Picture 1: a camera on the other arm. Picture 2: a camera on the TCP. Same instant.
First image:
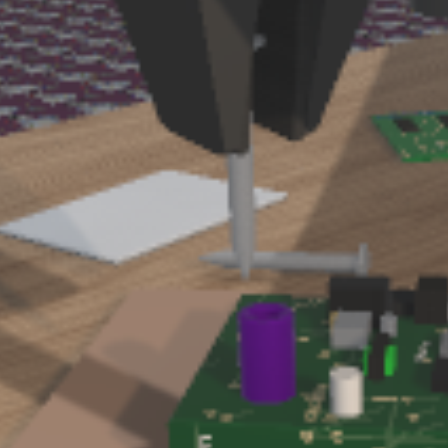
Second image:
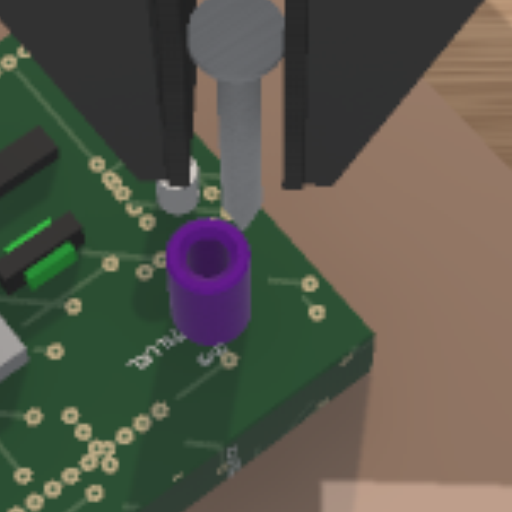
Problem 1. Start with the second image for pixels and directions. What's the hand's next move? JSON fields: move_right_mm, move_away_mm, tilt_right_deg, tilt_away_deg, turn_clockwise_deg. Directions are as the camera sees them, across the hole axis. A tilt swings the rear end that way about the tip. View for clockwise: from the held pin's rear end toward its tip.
{"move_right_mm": -3.9, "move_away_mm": 0.2, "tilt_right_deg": 0, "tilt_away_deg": 0, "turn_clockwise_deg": 0}

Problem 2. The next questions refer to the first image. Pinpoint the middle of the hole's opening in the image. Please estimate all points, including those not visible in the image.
(265, 311)

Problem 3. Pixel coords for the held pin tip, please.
(245, 279)

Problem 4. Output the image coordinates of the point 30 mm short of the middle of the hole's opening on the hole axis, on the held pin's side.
(258, 131)

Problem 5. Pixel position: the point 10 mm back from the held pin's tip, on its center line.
(242, 219)

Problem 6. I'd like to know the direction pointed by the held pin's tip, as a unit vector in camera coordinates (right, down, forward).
[0.05, 0.97, 0.24]

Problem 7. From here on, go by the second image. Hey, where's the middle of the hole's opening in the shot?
(207, 254)

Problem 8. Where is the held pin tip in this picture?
(242, 227)

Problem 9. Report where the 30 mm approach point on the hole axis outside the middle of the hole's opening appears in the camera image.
(198, 117)

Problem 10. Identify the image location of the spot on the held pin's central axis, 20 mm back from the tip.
(240, 135)

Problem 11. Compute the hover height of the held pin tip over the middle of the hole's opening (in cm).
0.7

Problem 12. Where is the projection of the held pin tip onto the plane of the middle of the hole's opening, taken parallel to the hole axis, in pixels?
(243, 254)

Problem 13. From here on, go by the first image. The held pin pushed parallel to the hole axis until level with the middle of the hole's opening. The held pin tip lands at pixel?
(247, 318)
